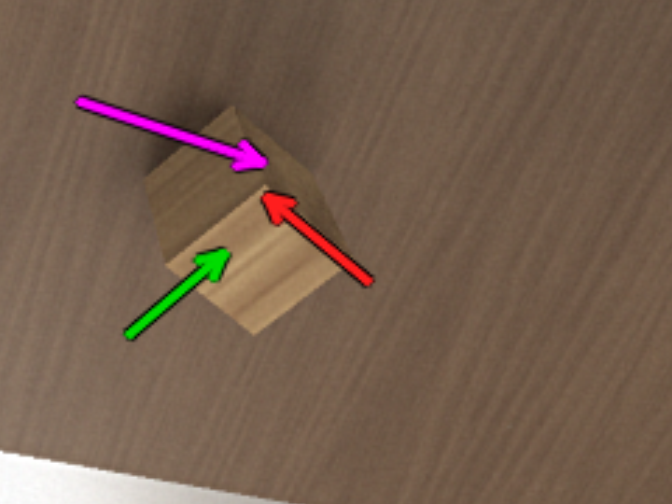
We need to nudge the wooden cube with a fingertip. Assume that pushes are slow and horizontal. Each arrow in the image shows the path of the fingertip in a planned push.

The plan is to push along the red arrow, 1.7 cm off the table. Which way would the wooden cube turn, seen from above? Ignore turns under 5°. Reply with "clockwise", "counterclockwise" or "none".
counterclockwise
